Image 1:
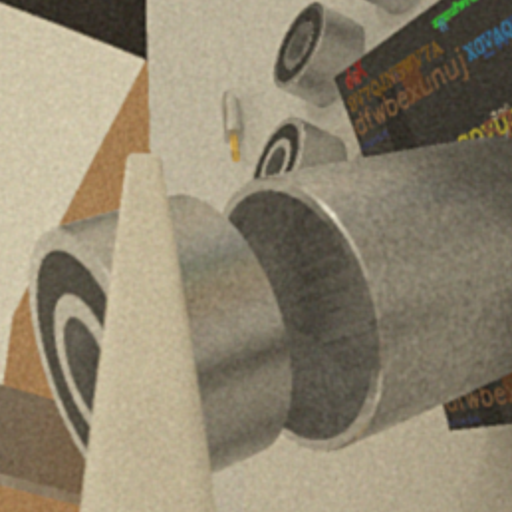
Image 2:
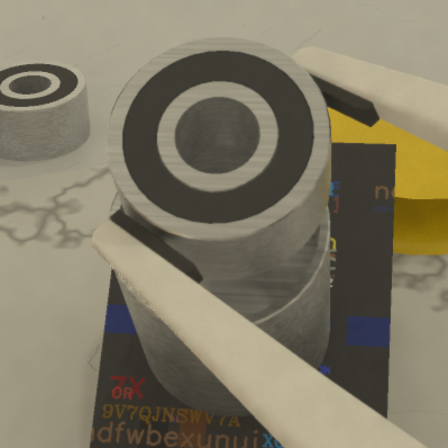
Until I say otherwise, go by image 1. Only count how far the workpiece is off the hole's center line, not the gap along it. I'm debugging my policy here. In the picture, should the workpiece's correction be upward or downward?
Downward

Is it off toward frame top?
Yes

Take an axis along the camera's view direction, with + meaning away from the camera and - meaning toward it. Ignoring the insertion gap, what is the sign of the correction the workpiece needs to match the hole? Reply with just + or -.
+

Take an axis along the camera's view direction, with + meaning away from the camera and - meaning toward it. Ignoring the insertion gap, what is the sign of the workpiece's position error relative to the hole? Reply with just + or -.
-

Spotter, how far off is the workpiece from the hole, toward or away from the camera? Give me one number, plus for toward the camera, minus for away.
+2.3 mm

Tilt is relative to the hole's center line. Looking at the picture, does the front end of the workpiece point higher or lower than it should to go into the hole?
higher
